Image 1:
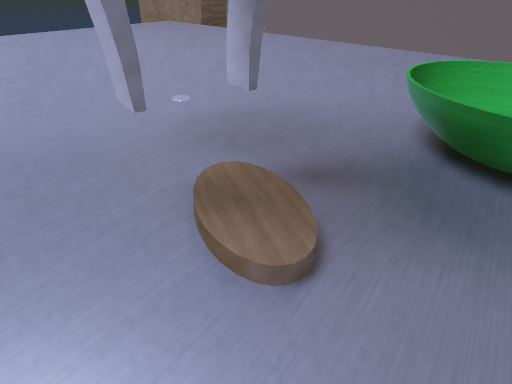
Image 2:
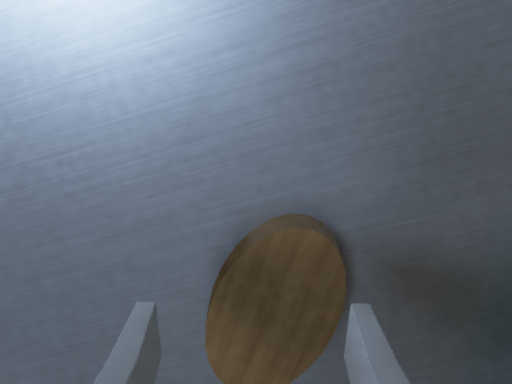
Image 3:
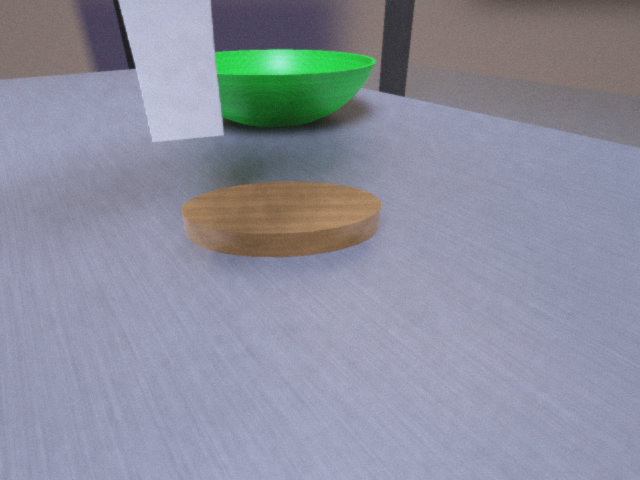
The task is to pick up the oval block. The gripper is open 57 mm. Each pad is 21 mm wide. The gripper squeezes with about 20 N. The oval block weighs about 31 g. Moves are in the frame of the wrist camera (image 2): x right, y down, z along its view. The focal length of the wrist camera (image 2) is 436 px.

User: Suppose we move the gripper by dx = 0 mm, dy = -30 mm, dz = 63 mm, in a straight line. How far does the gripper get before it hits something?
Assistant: About 49 mm

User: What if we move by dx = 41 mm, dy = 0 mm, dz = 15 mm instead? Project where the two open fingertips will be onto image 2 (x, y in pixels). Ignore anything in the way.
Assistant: (290, 315) and (459, 316)
